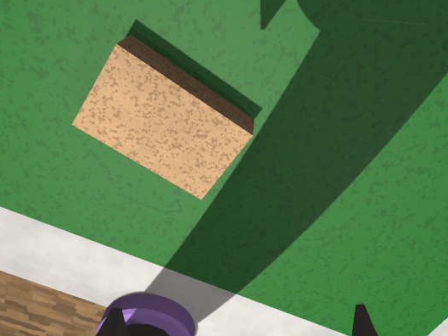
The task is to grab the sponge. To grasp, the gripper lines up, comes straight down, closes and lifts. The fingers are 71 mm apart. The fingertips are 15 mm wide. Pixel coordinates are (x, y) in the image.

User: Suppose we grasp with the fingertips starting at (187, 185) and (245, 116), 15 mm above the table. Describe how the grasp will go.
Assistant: It's held firmly, and lifts cleanly.
